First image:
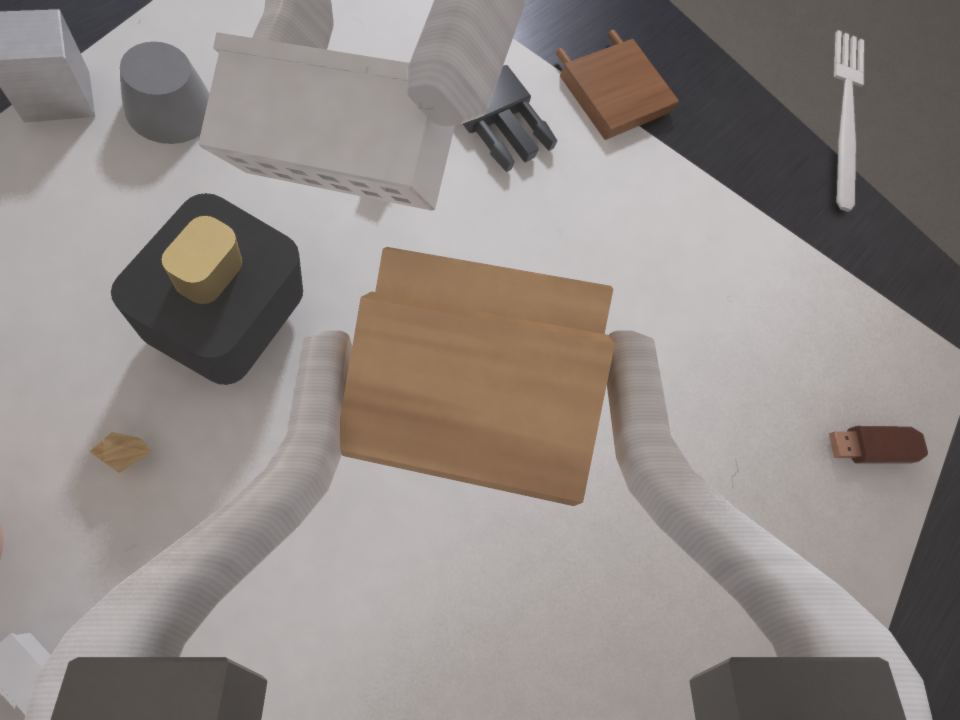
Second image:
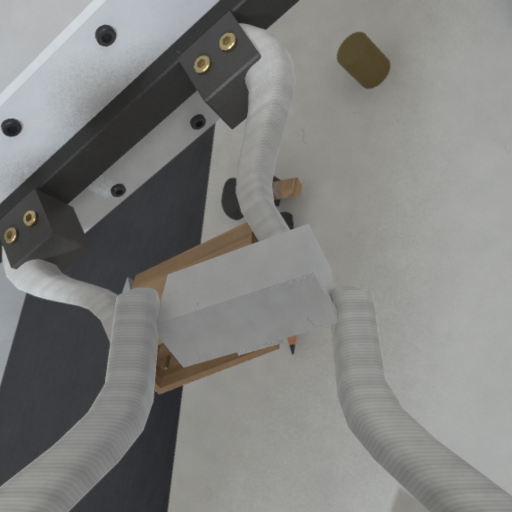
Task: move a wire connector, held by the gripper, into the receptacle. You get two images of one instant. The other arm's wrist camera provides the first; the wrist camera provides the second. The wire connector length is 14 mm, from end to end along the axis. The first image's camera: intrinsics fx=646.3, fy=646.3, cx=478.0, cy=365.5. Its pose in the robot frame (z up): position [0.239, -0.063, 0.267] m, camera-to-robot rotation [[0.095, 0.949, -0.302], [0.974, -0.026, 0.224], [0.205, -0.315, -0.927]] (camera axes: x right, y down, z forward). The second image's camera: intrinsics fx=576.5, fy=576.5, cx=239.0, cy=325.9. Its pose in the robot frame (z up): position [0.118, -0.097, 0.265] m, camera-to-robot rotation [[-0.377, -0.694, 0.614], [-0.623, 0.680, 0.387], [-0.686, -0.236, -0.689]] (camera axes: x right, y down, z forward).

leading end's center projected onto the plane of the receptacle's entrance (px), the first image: (312, 227)
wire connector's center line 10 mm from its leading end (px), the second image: (244, 307)
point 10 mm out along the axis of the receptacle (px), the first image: (513, 204)
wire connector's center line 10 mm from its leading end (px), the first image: (337, 103)
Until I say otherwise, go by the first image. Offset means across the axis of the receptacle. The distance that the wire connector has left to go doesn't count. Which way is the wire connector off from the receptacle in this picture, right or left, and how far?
Left, 27 mm
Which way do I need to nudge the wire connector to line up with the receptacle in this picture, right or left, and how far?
Right, 27 mm
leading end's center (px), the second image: (248, 271)
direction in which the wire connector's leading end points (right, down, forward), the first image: [-0.23, 0.97, 0.03]
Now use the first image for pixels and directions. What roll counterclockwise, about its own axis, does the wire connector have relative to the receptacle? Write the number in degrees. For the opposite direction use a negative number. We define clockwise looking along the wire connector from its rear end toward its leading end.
-4
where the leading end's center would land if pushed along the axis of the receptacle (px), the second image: (250, 253)
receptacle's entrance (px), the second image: (197, 351)
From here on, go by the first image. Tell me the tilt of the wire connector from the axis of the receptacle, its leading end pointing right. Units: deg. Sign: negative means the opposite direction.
-3
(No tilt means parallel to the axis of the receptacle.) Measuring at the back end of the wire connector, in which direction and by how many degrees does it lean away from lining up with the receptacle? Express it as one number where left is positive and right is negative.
-3°
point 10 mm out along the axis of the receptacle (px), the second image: (192, 384)
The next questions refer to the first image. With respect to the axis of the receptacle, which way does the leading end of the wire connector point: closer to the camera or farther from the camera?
closer
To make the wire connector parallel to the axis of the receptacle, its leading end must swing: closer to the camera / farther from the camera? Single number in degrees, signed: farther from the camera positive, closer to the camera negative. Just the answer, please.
2
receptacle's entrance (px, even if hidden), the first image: (501, 270)
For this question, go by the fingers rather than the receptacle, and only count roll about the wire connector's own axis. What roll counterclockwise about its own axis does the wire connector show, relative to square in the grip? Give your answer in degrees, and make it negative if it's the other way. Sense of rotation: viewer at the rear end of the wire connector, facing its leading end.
26
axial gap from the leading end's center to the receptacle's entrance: 6 mm
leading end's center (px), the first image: (320, 180)
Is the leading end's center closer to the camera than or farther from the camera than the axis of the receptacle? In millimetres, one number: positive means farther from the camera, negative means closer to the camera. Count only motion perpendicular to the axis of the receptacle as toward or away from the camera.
-11
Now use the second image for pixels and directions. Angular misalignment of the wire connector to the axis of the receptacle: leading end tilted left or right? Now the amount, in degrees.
0°
